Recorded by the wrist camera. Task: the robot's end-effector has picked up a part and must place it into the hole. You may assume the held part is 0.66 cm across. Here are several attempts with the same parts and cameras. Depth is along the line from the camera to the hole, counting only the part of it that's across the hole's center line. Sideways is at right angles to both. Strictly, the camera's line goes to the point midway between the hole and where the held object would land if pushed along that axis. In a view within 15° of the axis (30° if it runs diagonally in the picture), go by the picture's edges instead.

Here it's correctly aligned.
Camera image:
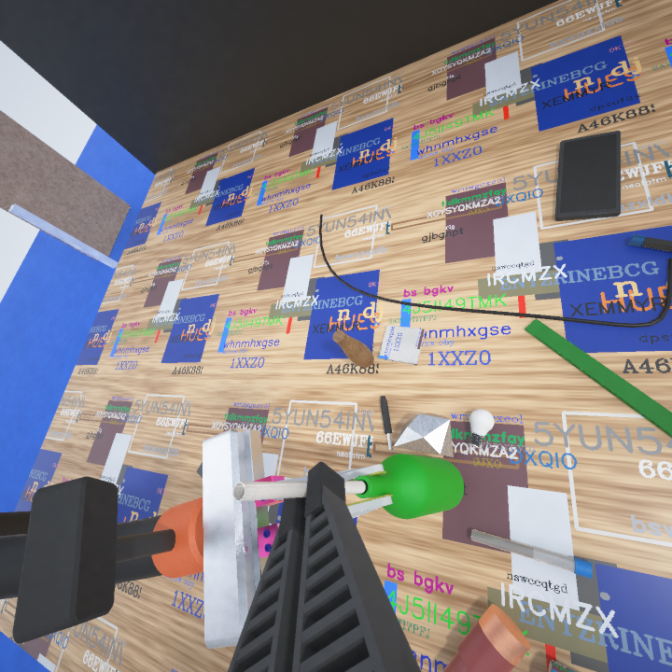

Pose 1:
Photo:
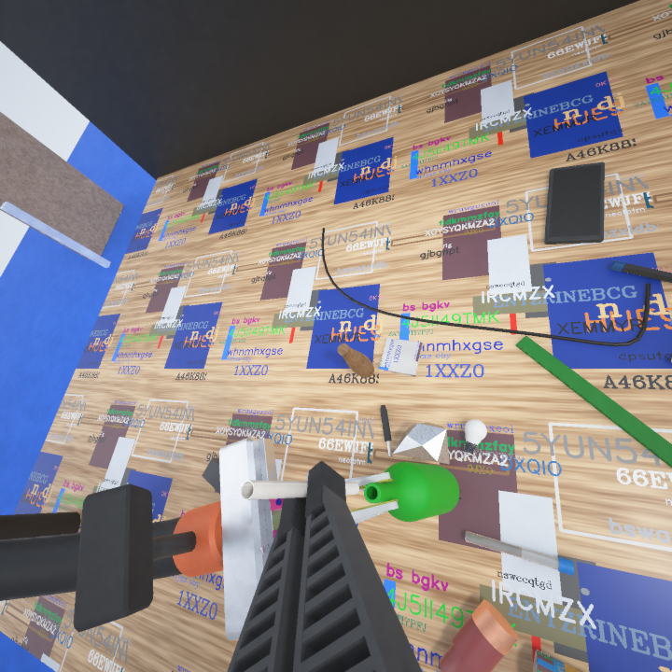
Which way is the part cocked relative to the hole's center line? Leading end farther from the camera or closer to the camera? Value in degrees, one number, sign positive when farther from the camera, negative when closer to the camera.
+4
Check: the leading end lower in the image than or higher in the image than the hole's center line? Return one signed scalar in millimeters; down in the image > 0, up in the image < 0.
-3.1
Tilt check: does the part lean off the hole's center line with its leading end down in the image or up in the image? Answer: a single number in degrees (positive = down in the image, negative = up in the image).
0
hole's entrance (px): (371, 493)
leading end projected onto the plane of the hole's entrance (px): (375, 487)

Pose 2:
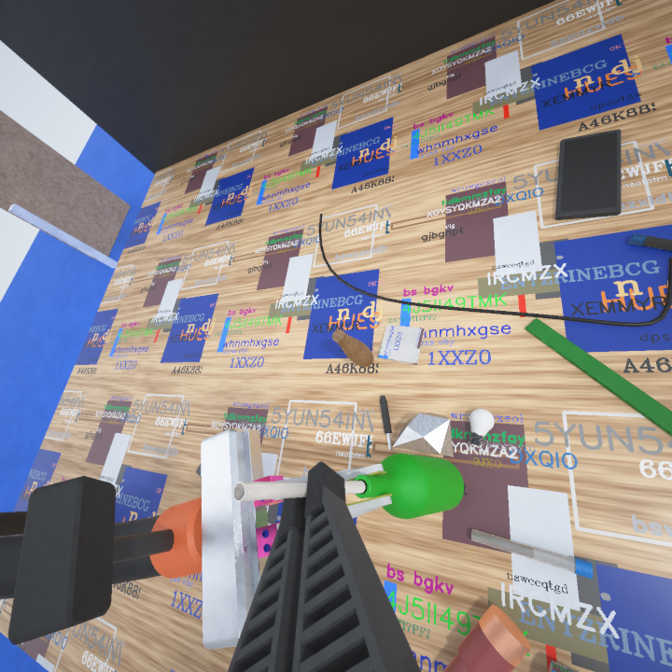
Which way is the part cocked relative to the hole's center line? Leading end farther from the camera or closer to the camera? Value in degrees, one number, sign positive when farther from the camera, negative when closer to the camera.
0
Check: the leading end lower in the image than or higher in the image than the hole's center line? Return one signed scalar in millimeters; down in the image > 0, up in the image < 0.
+0.1
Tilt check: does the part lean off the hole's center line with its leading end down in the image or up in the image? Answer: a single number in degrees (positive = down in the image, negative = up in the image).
0
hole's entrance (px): (361, 486)
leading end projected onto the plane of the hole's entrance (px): (360, 486)

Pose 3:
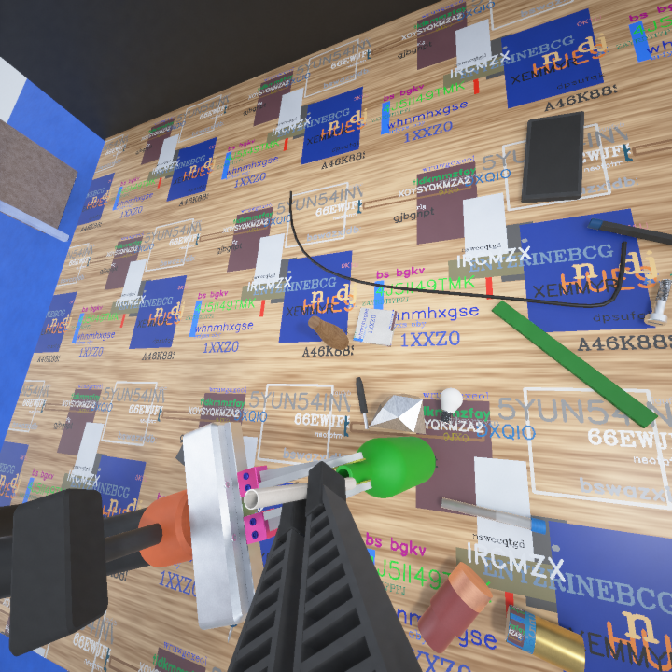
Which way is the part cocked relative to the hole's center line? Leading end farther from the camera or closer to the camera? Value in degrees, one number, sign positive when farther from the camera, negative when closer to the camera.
+5
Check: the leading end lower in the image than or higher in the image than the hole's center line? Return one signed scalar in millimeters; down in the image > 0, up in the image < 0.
+5.0
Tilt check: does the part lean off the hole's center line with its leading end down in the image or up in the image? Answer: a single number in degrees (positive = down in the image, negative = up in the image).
+2
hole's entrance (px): (343, 475)
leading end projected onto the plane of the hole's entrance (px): (354, 482)

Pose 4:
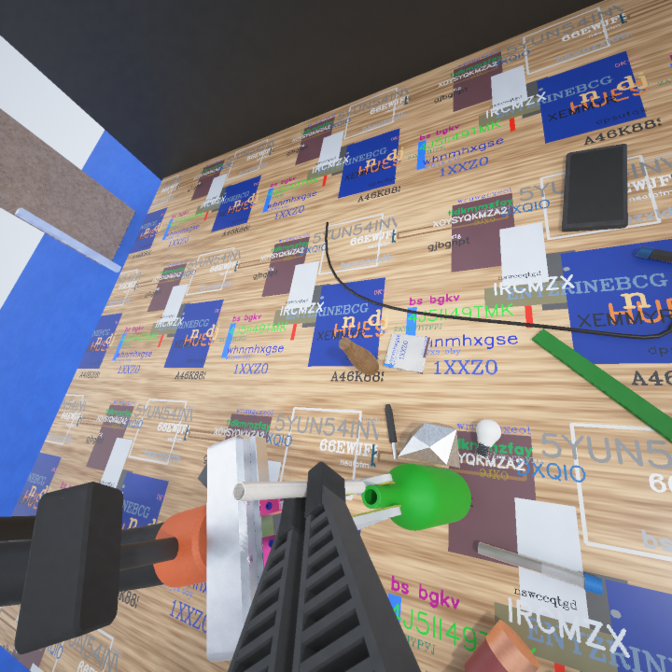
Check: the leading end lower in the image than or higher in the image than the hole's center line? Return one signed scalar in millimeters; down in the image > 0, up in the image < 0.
-5.1
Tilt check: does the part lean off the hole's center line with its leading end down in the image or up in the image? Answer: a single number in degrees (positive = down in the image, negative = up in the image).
-1
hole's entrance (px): (370, 496)
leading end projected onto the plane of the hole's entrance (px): (363, 486)

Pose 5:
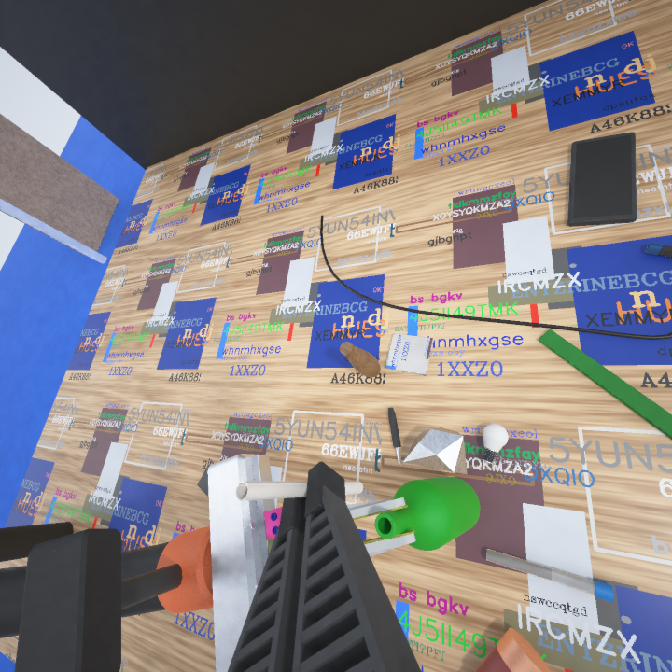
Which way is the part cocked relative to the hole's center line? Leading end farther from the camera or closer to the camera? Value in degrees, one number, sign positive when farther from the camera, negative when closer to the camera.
+1
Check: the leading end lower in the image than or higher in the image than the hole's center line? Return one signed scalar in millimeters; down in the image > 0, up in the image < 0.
-21.1
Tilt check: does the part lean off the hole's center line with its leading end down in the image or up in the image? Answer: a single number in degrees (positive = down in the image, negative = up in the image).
+2
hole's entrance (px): (384, 525)
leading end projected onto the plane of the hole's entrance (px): (360, 487)

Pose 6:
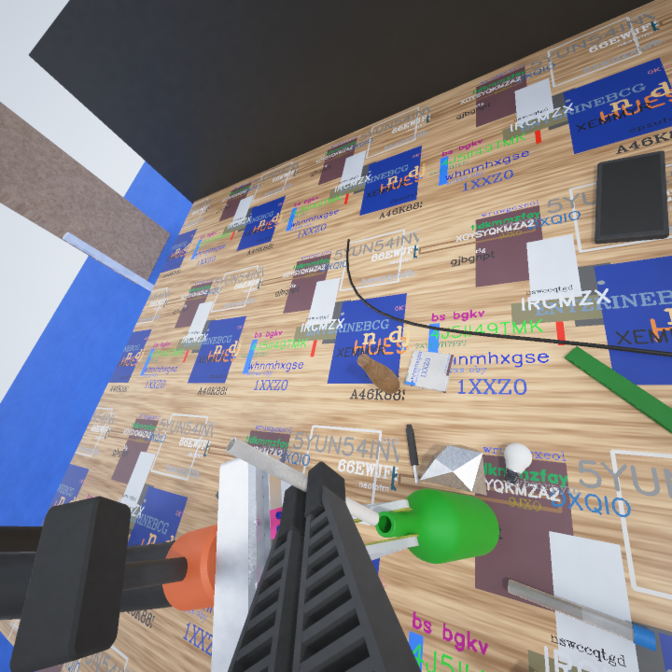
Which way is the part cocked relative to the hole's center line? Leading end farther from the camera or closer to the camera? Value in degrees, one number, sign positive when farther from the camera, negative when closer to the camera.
-11
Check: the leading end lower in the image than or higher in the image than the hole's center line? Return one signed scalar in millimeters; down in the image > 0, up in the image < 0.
-2.3
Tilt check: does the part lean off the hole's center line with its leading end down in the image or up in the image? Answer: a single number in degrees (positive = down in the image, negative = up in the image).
+17
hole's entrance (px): (384, 524)
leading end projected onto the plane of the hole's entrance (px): (378, 519)

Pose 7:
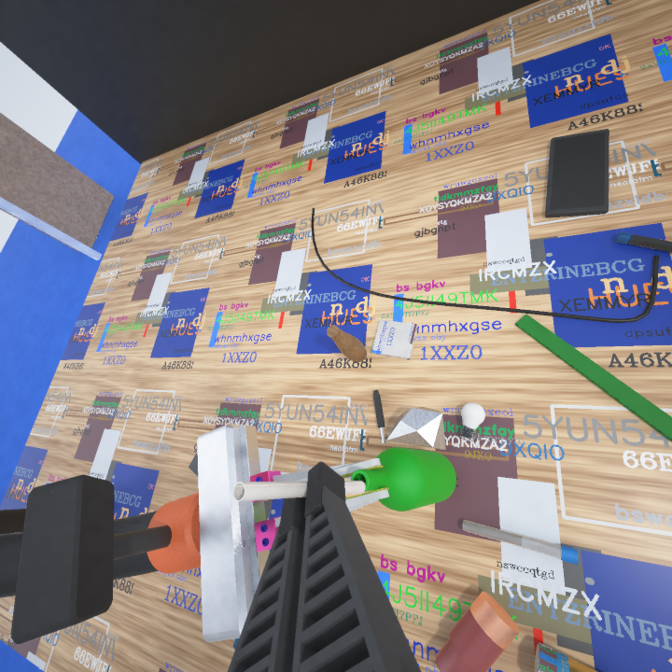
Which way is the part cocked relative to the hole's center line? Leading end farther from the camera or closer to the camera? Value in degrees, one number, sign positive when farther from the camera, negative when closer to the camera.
-2
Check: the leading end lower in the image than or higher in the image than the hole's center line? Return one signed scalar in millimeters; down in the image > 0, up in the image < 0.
+3.2
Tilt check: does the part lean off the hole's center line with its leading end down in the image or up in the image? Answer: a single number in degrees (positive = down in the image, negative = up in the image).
+1
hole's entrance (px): (359, 480)
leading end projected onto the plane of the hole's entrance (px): (362, 486)
